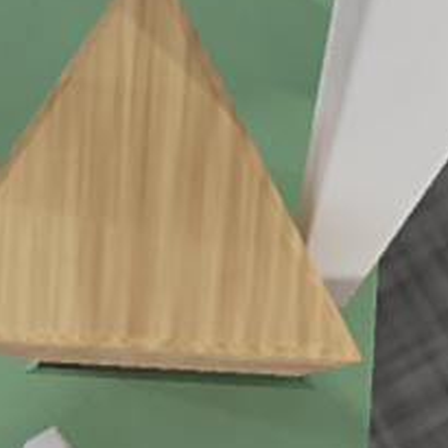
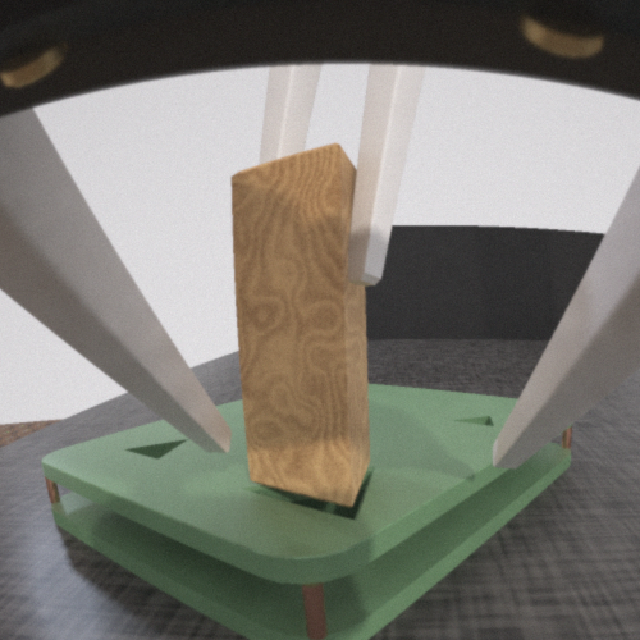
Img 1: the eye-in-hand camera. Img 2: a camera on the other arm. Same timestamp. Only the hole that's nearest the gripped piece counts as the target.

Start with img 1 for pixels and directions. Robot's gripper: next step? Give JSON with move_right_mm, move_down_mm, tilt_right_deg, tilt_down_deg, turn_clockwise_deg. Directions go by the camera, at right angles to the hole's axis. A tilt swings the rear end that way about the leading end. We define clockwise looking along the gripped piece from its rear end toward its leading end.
{"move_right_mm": 0.0, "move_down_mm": 0.4, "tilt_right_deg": 0, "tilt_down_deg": 0, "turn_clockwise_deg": 0}
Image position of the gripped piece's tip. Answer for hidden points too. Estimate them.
(173, 293)
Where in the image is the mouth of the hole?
(174, 297)
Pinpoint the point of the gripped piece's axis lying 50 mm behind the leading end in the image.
(158, 260)
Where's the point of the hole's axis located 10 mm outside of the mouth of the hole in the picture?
(171, 292)
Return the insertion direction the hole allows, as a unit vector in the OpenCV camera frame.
[0.00, 0.02, 1.00]
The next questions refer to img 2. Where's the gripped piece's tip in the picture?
(324, 484)
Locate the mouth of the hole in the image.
(323, 489)
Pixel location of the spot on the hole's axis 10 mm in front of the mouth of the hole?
(321, 457)
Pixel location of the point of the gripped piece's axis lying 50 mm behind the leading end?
(314, 312)
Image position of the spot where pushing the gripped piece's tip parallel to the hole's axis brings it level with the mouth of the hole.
(324, 489)
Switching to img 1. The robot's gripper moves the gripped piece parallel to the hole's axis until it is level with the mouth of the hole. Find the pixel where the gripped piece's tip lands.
(174, 294)
